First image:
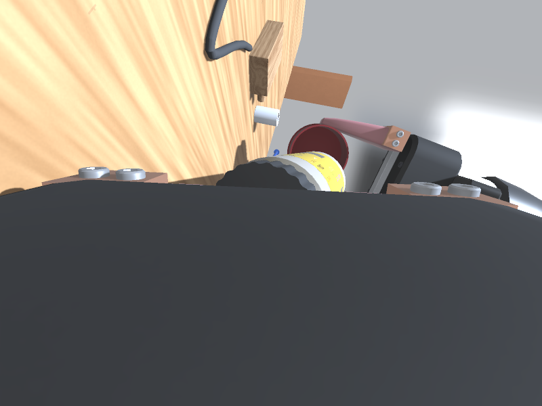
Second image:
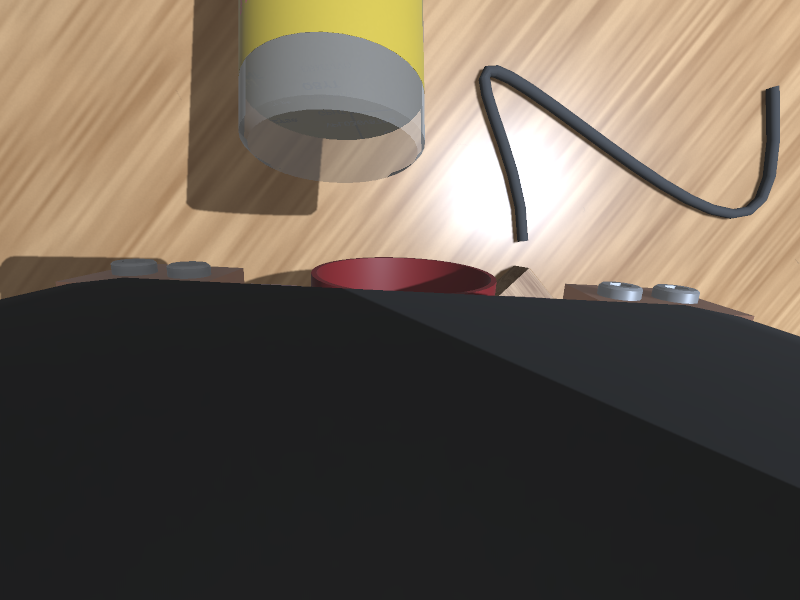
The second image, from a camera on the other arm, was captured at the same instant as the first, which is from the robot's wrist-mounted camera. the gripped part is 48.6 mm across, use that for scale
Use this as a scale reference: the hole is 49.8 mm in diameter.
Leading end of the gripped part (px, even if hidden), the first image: (314, 182)
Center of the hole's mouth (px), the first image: (319, 155)
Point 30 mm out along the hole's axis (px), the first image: (324, 158)
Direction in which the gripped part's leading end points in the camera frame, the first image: [0.34, -0.21, 0.92]
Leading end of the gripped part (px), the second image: (335, 154)
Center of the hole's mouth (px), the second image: (403, 272)
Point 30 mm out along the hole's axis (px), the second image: (408, 163)
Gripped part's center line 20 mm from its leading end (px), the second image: (335, 82)
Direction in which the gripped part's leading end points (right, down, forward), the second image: [0.01, 1.00, -0.04]
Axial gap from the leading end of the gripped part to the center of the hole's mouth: 31.5 mm
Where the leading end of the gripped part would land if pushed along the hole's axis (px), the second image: (336, 268)
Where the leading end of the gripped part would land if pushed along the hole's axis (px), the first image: (309, 175)
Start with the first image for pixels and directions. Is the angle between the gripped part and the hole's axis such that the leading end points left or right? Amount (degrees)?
18° right
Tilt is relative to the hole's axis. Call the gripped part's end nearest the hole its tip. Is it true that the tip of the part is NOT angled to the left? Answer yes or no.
yes
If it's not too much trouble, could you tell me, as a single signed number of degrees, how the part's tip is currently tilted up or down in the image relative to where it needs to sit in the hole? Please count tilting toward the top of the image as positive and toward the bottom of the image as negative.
-3°
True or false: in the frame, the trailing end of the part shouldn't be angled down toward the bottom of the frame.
False
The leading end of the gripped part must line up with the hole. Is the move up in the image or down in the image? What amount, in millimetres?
18.5 mm up
